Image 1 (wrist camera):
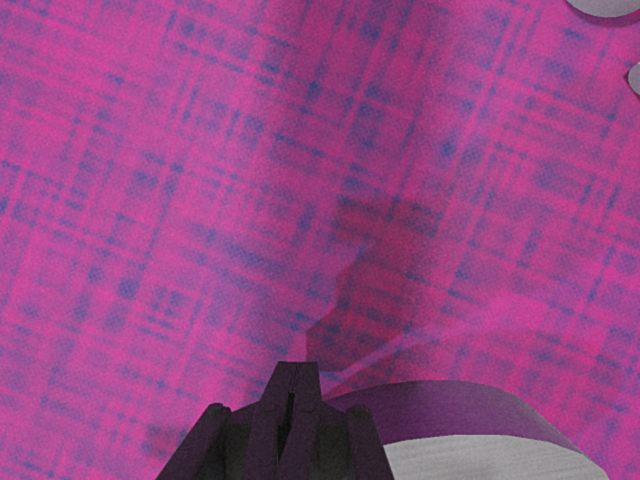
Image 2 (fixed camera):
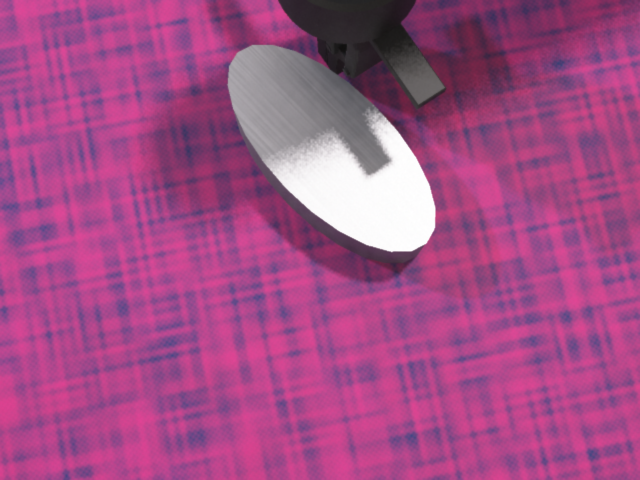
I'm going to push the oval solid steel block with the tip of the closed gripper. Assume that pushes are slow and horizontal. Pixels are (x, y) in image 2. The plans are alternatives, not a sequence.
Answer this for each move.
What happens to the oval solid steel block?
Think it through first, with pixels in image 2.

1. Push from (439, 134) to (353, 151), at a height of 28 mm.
Center of mass: (329, 156)
Looking along the push, its line passes 1 mm left of the center of mass.
That leaves almost no lever to turn it.
Answer: It slides along with almost no turn.

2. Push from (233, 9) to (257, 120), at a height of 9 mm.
Center of mass: (329, 156)
Looking along the push, its line passes 32 mm right of the center of mass.
Pushing on the right turns it counterclockwise.
Answer: It slides, and turns counterclockwise by about 20° (seen from above).

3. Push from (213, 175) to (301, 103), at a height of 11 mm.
Center of mass: (329, 156)
Looking along the push, its line passes 34 mm left of the center of mass.
Pushing on the left turns it clockwise.
Answer: It slides, and turns clockwise by about 35° (seen from above).

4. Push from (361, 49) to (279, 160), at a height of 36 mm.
Center of mass: (329, 156)
Looking along the push, its line passes 18 mm right of the center of mass.
Pushing on the right turns it counterclockwise.
Answer: It slides, and turns counterclockwise by about 40° (seen from above).

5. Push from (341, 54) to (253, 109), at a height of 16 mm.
Center of mass: (329, 156)
Looking along the push, its line passes 44 mm right of the center of mass.
Pushing on the right turns it counterclockwise.
Answer: It slides, and turns counterclockwise by about 35° (seen from above).
